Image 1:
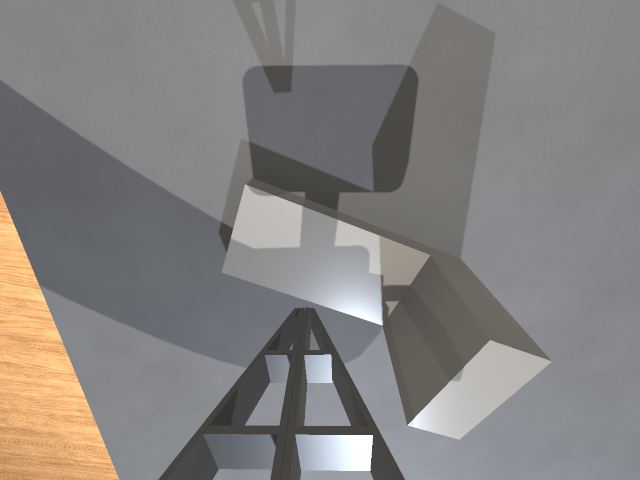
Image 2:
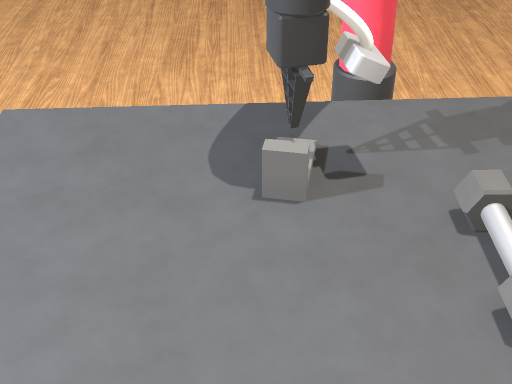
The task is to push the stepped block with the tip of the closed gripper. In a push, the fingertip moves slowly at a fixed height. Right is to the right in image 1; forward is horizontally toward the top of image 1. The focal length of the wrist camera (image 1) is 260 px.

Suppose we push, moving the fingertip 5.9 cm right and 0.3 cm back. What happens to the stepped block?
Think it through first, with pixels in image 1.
The push goes from [305, 318] to [479, 328].
In image 1, it goes mostly right.
The center of mass is at [385, 296]. Projected to the push's height, it's at [402, 349].
The push's line passes above the center of mass.
Pushing right, above the center of mass, turns it clockwise.
Answer: It slides, and turns clockwise by about 10° (seen from above).

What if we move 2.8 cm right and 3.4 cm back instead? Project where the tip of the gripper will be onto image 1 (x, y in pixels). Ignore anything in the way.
[378, 386]

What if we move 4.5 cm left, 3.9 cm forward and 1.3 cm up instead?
[100, 226]
